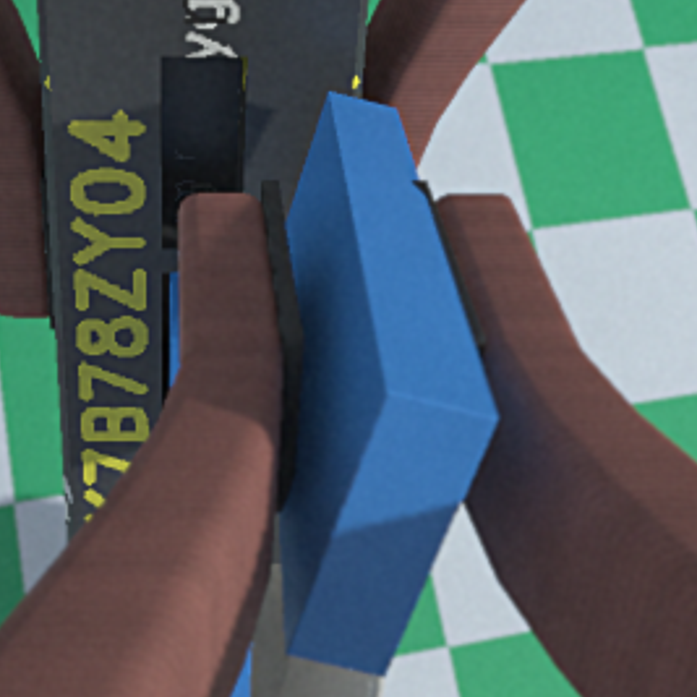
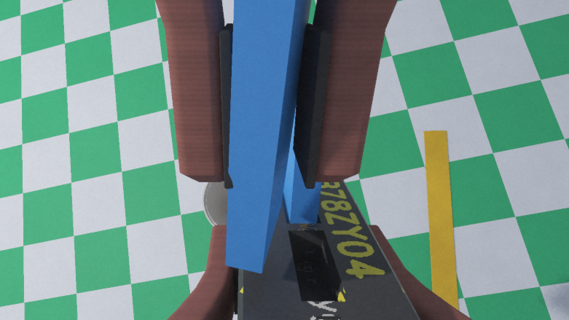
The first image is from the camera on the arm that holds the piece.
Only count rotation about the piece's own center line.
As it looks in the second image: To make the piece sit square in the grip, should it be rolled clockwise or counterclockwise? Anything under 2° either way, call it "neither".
Counterclockwise
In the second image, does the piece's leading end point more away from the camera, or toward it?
Away
